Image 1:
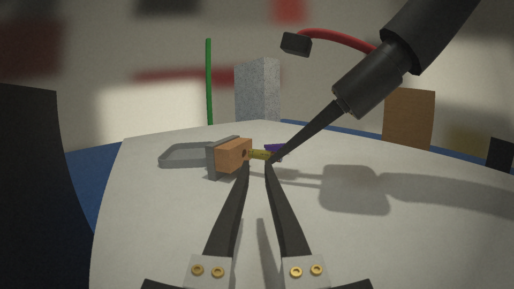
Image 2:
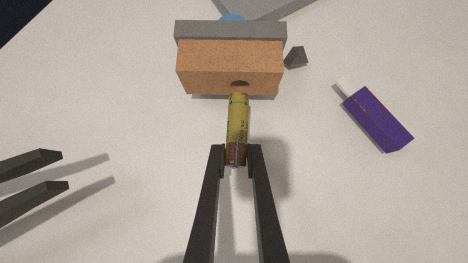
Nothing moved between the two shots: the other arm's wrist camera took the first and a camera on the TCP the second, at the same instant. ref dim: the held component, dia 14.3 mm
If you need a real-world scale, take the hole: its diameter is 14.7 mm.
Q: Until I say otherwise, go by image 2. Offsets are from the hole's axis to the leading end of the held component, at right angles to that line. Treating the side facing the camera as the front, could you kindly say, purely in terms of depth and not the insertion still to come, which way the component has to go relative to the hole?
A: Toward the back

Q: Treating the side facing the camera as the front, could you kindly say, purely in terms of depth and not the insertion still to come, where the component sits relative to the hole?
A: In front of it

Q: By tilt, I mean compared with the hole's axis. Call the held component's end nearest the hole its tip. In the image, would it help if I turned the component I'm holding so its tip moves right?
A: No

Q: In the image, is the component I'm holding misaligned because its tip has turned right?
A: Yes
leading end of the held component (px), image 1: x=249, y=153
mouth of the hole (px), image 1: x=244, y=153
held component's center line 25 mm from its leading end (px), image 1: x=265, y=155
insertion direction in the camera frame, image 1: [-0.91, -0.09, 0.40]
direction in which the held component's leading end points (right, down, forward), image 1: [-0.90, -0.10, 0.43]
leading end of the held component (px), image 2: x=239, y=96
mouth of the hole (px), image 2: x=239, y=85
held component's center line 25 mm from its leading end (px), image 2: x=237, y=129
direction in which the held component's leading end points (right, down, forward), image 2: [0.05, -0.96, 0.27]
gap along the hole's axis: 9.7 mm
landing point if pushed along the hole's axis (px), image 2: x=239, y=83
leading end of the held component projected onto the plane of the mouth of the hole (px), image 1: x=244, y=152

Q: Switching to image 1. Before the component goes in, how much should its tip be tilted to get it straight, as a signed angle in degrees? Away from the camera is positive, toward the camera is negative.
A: -2°
